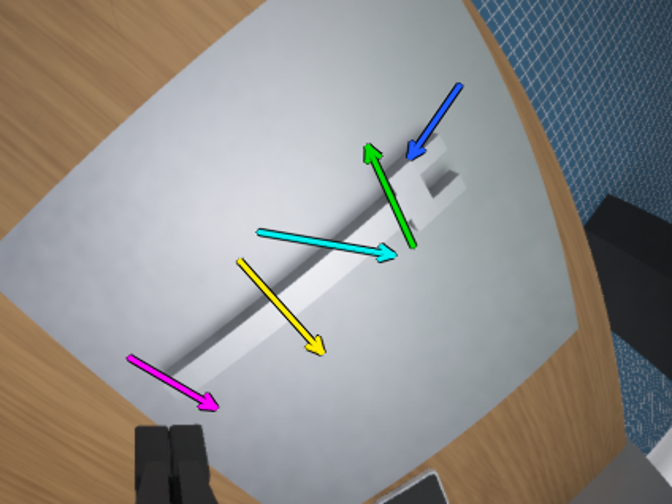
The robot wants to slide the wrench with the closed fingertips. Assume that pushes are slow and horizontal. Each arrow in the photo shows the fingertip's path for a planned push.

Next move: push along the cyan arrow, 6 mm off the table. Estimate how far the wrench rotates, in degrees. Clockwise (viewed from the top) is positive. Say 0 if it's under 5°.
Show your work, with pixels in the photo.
The push goes from (259, 232) to (392, 255).
In the photo, it goes mostly right.
The center of mass is at (326, 267).
The push's line passes above the center of mass.
Pushing right, above the center of mass, turns it clockwise.
Answer: 17
